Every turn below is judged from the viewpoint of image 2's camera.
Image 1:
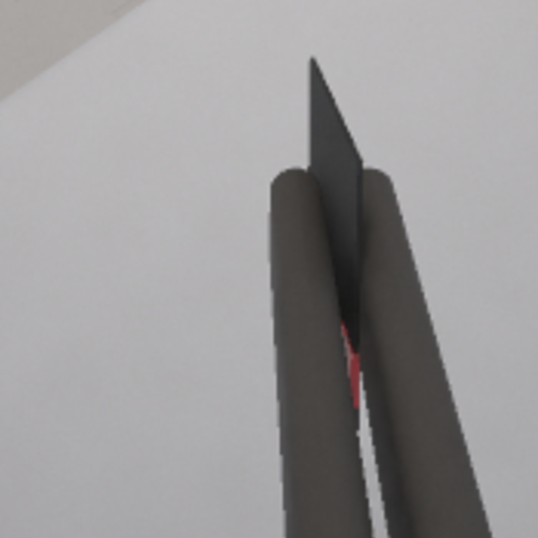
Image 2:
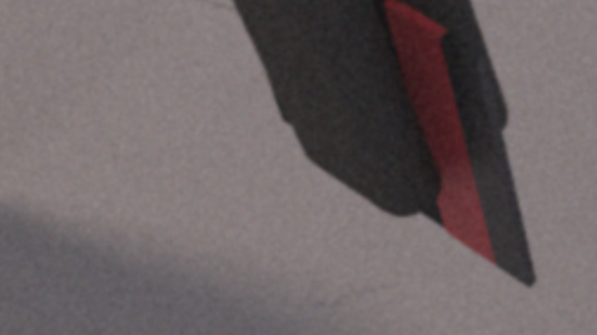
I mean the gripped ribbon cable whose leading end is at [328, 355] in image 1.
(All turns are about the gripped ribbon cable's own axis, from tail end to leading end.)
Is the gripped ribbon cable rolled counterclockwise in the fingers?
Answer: No
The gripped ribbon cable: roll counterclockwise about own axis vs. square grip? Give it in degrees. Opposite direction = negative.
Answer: -6
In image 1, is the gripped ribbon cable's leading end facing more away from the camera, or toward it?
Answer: Away
